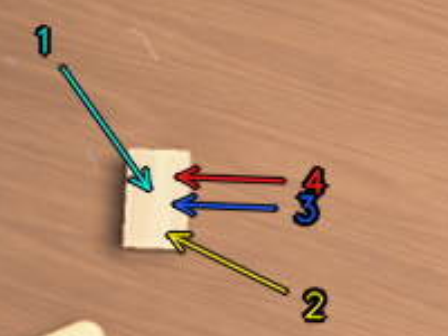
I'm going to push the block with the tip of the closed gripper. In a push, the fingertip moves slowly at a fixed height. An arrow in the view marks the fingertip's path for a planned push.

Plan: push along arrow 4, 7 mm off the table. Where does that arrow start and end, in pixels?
From [282, 180] to [178, 176]

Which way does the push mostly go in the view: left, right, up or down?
left

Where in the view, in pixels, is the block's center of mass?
[158, 202]

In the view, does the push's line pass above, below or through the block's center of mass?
Above it

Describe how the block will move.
It slides, and turns counterclockwise by about 35° (seen from above).
